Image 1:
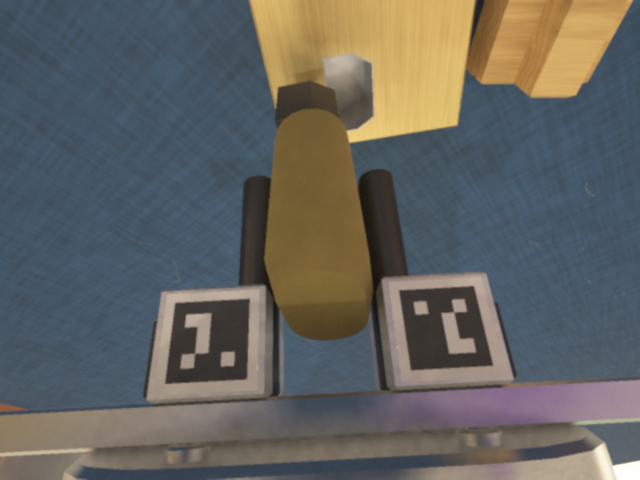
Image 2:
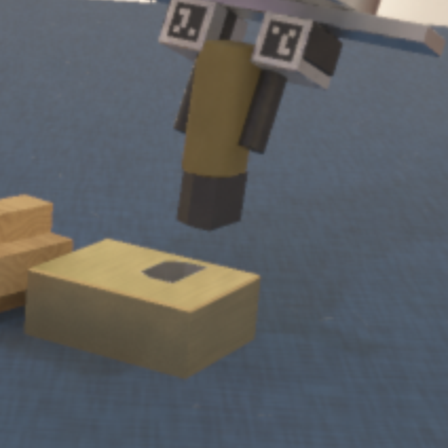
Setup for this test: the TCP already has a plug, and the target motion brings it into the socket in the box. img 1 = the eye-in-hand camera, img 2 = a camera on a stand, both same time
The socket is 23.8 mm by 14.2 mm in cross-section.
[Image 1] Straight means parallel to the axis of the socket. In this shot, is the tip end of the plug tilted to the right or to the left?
It's tilted to the right.

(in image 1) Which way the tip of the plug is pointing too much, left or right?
It points too much to the right.

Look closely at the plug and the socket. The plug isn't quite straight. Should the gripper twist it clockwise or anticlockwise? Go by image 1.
clockwise

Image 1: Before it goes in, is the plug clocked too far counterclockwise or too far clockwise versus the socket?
counterclockwise

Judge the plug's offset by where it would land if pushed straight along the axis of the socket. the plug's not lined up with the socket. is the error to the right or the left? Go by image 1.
to the left

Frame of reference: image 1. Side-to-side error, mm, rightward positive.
-12.2 mm

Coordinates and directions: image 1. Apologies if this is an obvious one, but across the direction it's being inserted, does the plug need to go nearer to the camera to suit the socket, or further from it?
further

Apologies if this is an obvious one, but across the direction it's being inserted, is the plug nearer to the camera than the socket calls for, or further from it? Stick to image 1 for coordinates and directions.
nearer

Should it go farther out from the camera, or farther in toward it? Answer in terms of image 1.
Farther out from the camera, 3.2 mm.

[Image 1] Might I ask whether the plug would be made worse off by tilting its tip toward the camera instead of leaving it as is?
Yes

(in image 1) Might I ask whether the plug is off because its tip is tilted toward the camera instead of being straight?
Yes
